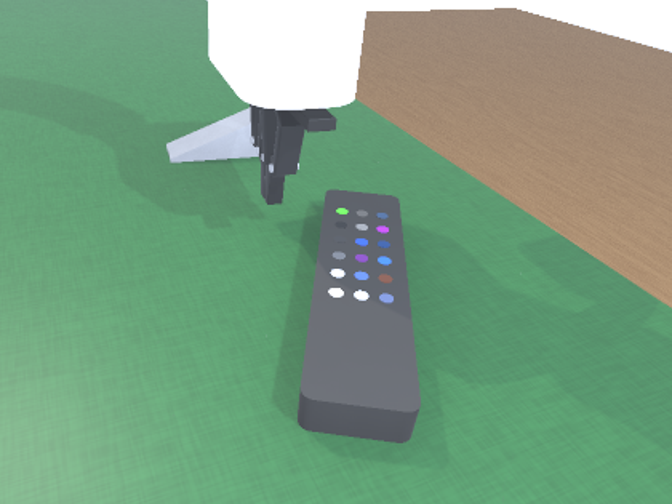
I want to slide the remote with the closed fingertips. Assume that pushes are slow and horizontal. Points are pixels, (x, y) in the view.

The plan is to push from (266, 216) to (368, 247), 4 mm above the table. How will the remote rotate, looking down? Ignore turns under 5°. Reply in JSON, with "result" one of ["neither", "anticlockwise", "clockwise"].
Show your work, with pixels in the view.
In the view, it goes mostly right.
The center of mass is at (359, 286). Projected to the push's height, it's at (357, 293).
The push's line passes above the center of mass.
Pushing right, above the center of mass, turns it clockwise.
Answer: {"result": "clockwise"}
